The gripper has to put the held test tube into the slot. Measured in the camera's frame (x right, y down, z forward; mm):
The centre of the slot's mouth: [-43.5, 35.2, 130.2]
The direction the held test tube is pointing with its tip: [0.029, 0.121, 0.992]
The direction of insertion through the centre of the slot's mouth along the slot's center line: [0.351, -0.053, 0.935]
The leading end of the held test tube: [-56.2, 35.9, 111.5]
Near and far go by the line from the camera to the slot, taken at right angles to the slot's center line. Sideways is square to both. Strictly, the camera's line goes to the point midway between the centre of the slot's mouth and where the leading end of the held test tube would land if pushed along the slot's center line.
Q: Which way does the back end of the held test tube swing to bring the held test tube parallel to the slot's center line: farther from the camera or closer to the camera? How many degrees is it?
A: 21 deg farther
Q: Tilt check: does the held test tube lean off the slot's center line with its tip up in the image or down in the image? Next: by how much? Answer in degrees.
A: 1 deg down
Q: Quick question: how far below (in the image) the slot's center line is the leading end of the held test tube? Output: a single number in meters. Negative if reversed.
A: -0.0026
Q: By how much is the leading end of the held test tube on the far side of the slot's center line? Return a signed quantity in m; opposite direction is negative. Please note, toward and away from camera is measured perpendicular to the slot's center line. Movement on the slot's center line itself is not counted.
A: 0.0047
